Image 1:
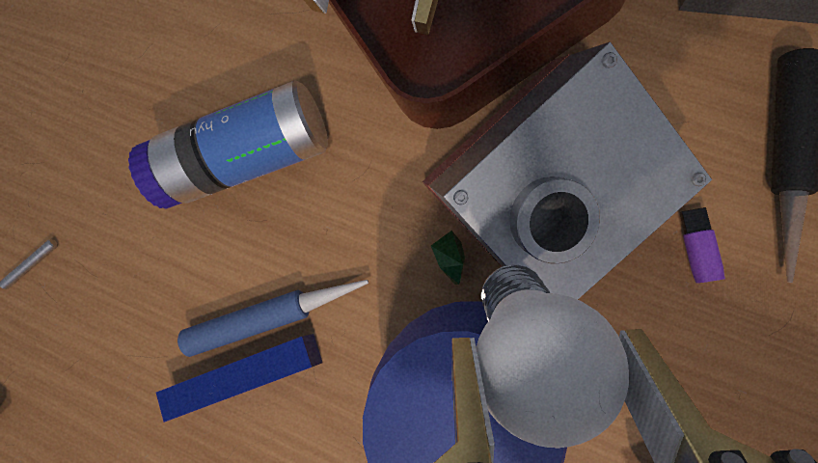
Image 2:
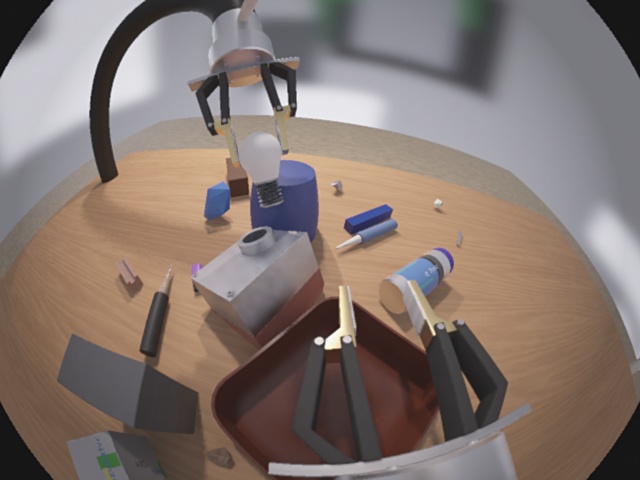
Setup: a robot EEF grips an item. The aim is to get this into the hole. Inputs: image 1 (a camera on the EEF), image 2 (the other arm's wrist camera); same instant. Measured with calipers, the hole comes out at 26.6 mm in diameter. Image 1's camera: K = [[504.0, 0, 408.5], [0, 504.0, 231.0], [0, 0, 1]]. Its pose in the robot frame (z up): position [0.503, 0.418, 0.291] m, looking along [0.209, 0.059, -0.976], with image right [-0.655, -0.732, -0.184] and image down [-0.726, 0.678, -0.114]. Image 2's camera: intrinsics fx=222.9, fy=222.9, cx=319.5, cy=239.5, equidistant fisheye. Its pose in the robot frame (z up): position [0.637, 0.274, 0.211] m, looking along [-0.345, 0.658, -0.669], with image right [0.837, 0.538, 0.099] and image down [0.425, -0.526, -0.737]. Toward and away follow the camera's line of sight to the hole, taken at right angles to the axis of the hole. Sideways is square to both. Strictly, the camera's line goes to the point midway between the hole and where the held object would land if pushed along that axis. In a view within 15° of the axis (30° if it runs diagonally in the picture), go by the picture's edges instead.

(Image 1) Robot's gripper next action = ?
Tilt the item's back end 6° right and 6° toward the top of the picture, pivoting on its leading end. Shift the item 25.5 mm right and 25.4 mm toward the top of the picture. Then guide it straight in.
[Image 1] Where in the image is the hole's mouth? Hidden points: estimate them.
[559, 222]
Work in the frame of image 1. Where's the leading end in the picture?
[511, 292]
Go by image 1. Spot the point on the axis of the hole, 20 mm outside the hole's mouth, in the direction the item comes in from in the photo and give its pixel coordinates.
[579, 231]
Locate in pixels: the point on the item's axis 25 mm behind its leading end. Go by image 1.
[526, 321]
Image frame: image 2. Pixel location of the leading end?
[272, 204]
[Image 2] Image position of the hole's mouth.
[254, 235]
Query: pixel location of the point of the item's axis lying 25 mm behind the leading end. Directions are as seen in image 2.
[266, 181]
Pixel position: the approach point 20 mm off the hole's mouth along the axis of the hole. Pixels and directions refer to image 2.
[246, 217]
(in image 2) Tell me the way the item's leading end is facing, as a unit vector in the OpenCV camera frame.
[0.19, 0.91, 0.36]
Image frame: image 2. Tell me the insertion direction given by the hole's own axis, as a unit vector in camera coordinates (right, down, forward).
[0.26, 0.85, 0.46]
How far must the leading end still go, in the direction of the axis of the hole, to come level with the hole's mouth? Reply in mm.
17.2 mm
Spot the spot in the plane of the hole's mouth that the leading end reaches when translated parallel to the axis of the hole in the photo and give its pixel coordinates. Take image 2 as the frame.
[277, 218]
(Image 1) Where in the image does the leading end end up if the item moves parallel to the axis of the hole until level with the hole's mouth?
[499, 280]
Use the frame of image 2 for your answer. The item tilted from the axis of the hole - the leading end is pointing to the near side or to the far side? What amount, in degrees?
5° to the near side
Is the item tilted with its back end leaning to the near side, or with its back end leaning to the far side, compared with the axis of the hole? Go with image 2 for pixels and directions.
Far side
